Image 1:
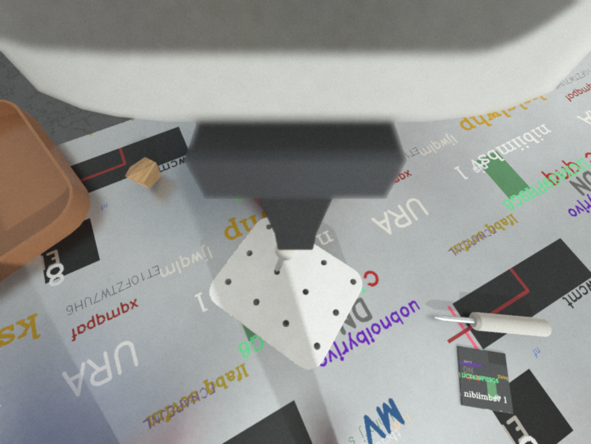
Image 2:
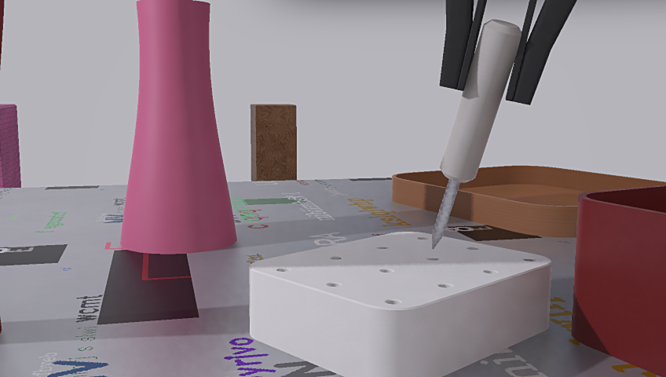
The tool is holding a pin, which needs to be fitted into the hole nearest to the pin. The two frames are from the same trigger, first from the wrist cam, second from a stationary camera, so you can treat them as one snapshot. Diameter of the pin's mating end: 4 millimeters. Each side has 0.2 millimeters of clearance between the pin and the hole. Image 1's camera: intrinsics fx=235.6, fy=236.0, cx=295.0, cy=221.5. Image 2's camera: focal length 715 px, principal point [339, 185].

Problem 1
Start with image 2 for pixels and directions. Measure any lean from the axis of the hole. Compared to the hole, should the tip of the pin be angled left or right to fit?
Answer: Right.

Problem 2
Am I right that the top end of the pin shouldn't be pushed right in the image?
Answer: Yes

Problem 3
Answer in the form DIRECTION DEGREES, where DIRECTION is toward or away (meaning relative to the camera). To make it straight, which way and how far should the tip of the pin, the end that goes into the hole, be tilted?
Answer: toward 14
